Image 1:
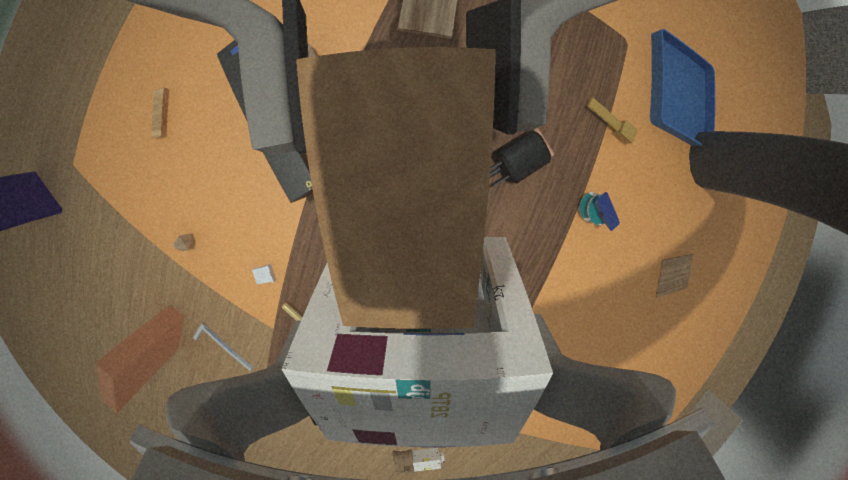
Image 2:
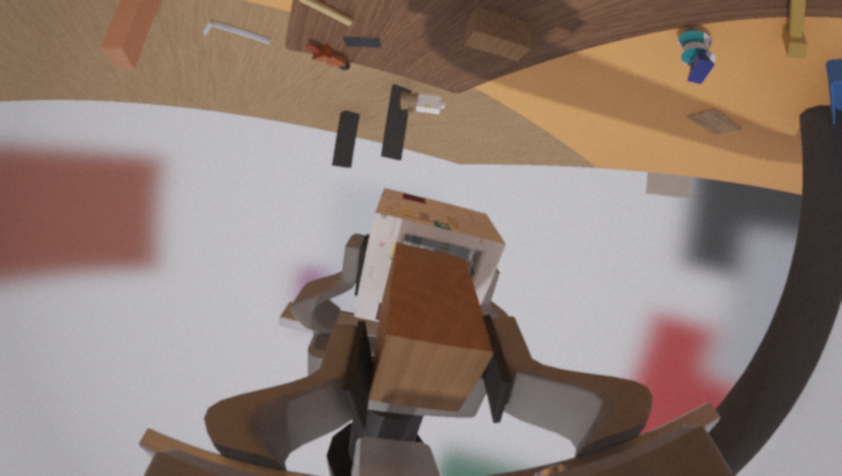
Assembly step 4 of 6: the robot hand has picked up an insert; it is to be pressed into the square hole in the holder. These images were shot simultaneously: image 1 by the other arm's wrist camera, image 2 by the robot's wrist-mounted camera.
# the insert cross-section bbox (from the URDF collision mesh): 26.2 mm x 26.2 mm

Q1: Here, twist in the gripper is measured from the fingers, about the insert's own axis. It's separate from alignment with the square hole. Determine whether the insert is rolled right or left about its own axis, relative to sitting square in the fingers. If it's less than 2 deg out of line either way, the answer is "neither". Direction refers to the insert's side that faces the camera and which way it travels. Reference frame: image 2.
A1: Right
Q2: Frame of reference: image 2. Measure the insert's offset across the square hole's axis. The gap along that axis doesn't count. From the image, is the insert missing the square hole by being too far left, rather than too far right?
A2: Yes
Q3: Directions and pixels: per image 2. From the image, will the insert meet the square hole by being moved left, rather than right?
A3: No
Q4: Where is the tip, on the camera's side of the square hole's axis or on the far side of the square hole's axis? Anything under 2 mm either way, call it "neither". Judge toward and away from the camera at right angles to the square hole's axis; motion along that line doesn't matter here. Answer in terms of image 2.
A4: neither
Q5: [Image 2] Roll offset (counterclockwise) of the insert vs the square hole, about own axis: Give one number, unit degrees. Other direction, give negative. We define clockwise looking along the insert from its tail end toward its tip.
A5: 0
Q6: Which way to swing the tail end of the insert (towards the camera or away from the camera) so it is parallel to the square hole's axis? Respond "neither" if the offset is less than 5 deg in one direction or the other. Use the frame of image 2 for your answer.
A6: neither
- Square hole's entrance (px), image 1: (429, 282)
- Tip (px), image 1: (410, 286)
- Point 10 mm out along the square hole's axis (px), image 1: (429, 246)
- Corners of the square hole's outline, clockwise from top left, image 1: (375, 247), (483, 247), (503, 328), (354, 328)
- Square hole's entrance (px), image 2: (434, 278)
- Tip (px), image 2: (422, 279)
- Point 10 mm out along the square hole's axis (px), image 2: (435, 293)
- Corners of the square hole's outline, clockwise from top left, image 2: (405, 234), (483, 253), (458, 315), (387, 301)
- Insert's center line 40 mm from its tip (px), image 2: (425, 355)
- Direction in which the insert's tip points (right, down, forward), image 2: [-0.01, -0.40, 0.92]
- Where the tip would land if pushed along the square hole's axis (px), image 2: (422, 279)
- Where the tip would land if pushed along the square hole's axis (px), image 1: (410, 286)
